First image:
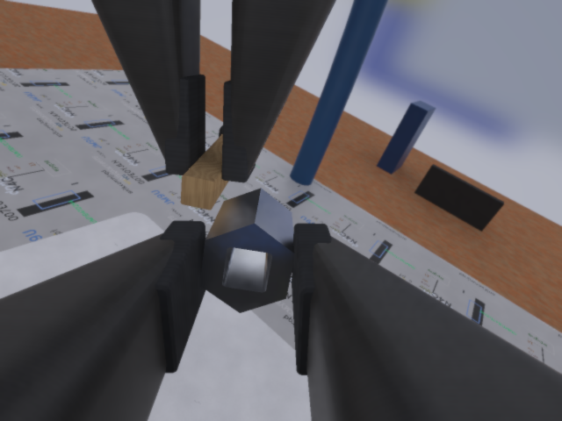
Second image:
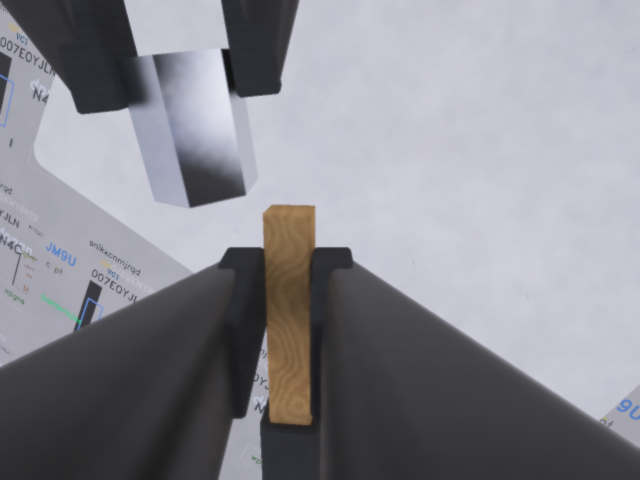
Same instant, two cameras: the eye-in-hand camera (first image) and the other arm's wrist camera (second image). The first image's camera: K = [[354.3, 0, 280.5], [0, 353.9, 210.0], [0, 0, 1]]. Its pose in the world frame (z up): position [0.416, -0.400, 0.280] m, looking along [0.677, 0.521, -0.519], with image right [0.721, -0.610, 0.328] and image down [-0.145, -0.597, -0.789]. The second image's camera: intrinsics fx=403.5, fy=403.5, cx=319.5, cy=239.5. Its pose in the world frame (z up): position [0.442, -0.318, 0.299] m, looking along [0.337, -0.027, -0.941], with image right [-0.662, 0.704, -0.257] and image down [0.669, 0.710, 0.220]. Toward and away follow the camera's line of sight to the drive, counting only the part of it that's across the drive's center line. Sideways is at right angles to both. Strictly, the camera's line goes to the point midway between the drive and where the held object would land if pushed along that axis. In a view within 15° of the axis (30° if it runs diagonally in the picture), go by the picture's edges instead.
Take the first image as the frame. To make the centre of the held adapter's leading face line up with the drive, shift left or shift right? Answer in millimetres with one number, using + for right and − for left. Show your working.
Leading end at x=255, y=224, drive at x=197, y=193
Gap along the axis ≈ 2.7 mm
Pushed straight on, it lands at x=256, y=219
Its miss has a component of 65.1 px right
Scale that way ≈ 3.43 px/mm
Offset = 65.1 / 3.43 = 19.0 mm
Answer: -19.0
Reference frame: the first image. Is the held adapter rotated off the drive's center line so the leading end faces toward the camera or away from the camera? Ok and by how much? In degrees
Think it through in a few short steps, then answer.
If it were straight, the held adapter would be seen about 31° from end-on
It's seen about 22° from end-on
Its tail end leans 31 - 22 = 9° toward the camera, so its leading end points away from the camera
Answer: 9° away
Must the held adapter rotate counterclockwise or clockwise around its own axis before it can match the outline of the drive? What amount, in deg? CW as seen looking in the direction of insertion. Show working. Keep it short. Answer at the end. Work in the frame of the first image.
Across its leading end, its midline runs from x=221, y=218 to x=288, y=229
Matched to the drive, that would run from x=221, y=218 to x=288, y=230
So it's rolled about 1° counterclockwise
Answer: 1° clockwise
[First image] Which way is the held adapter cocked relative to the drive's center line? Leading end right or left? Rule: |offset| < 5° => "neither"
neither
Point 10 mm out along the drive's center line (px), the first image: x=185, y=208
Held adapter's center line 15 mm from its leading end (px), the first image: x=251, y=246
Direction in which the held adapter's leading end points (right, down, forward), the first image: [0.00, -0.34, 0.94]
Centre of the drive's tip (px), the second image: x=290, y=209
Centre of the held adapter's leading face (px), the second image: x=209, y=190
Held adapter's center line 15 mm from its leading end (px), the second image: x=193, y=119
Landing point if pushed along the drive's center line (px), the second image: x=210, y=202
